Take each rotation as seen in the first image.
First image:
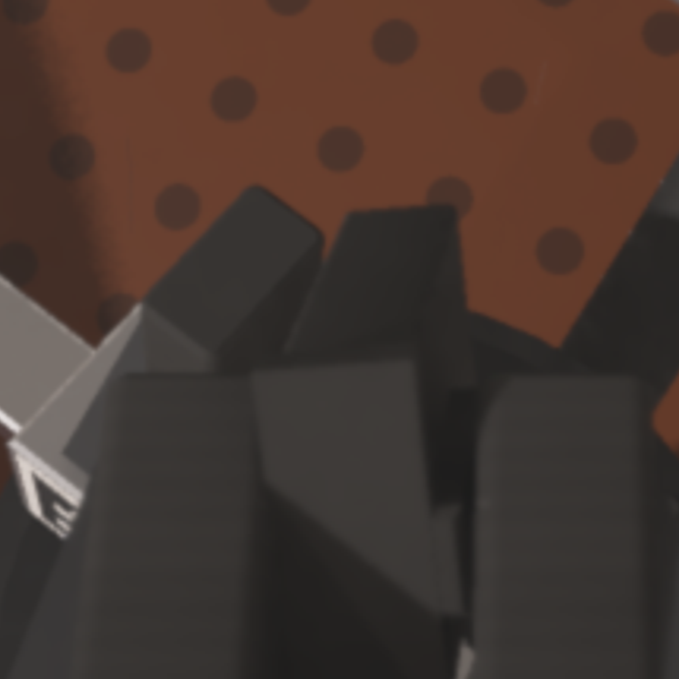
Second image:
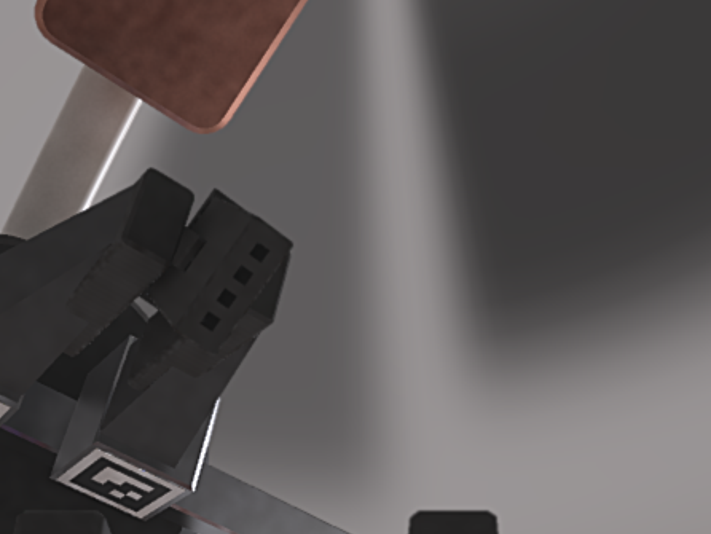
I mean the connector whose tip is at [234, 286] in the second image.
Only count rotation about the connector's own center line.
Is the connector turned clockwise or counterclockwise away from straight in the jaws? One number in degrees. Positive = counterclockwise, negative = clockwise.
+5
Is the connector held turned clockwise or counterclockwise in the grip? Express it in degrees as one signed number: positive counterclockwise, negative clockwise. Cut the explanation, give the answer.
+5
